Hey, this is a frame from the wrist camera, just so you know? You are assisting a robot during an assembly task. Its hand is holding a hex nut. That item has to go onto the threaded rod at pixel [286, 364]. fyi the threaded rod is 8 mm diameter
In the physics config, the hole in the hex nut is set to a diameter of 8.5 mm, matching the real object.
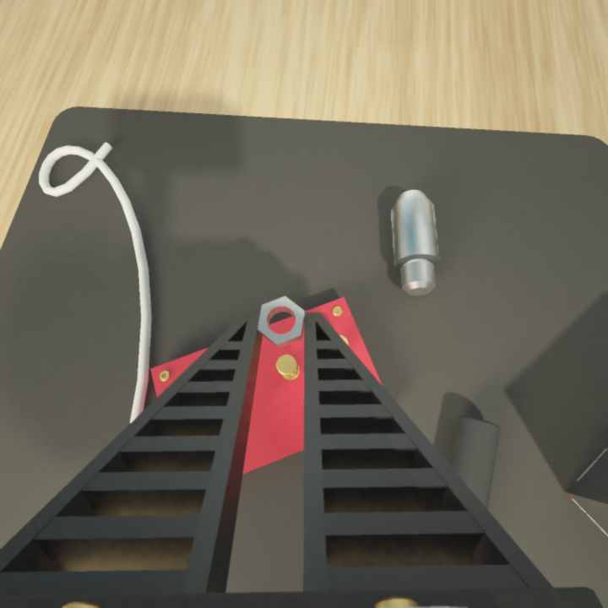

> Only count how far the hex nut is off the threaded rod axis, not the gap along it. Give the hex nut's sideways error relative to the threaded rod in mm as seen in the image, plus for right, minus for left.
+2 mm

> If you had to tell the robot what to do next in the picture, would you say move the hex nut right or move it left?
I'd say move it left.

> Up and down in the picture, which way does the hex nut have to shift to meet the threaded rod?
Down
